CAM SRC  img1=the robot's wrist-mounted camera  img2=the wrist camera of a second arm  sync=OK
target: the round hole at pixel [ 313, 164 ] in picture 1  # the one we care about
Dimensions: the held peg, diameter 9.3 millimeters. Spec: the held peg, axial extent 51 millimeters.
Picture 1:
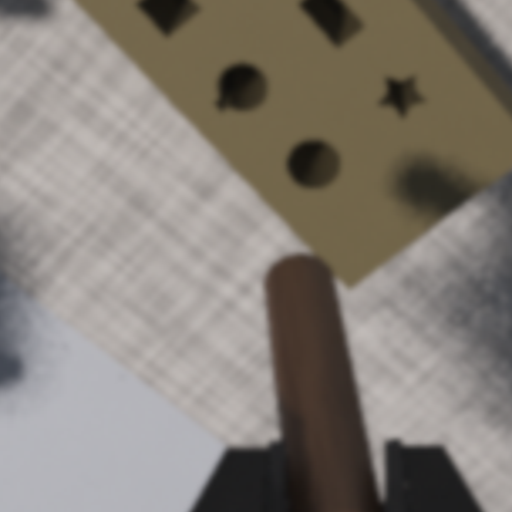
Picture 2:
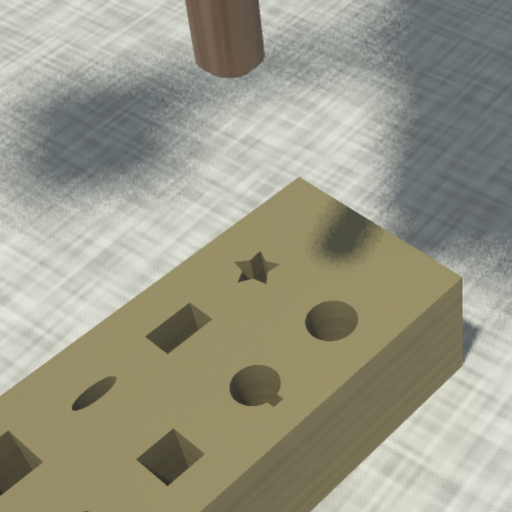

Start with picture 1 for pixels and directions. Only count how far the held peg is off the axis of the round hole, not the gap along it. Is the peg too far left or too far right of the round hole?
left
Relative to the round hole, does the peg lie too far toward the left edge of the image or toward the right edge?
It lies too far toward the left edge.
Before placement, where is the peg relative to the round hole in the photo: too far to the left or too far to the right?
It's too far to the left.
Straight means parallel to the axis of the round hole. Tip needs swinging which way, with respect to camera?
Away from the camera.
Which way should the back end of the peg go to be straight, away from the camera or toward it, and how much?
Toward the camera, 3 degrees.
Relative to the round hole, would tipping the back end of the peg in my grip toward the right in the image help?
No
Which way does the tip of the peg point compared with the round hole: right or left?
Left
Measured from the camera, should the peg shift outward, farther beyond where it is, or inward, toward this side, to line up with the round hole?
Outward
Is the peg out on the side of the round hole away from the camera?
No
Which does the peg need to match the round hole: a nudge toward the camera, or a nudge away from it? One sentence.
It needs a nudge away from the camera.
